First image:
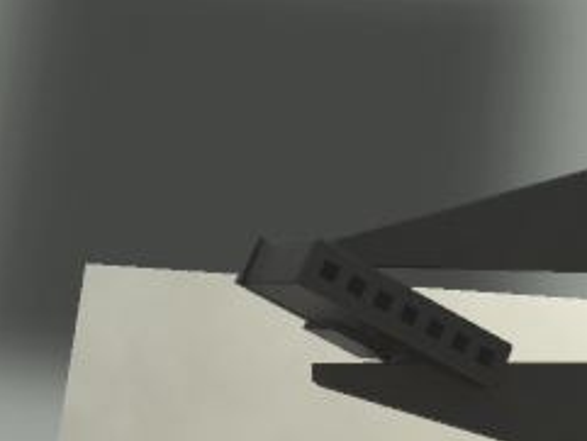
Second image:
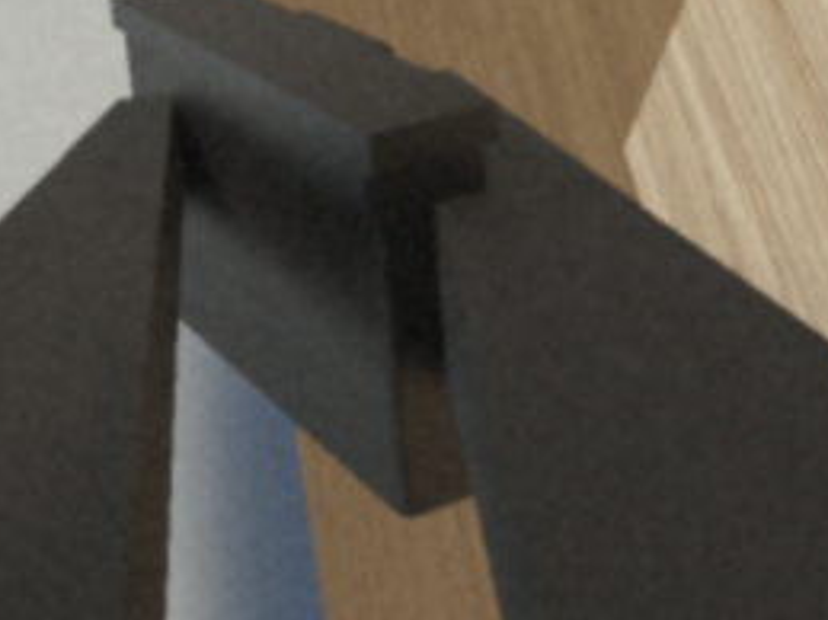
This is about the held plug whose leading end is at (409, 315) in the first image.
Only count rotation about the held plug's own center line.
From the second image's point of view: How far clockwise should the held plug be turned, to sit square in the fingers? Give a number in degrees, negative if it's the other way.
25
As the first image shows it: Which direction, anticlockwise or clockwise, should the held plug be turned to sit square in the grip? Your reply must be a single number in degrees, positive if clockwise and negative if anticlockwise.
-25
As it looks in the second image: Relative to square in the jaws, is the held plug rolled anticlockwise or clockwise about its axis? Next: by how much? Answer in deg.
Anticlockwise, 25 degrees
